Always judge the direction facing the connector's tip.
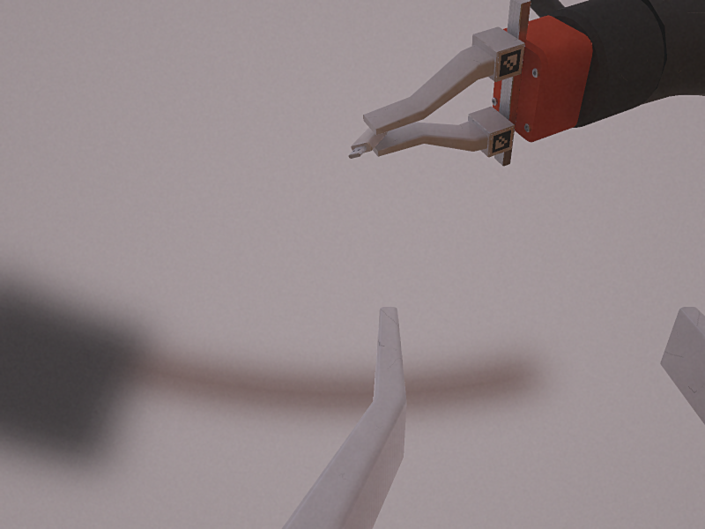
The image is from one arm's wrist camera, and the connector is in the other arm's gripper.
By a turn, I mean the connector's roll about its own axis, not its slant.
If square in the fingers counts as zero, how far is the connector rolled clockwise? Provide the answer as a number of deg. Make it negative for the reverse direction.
-27

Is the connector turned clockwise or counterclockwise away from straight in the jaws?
Counterclockwise
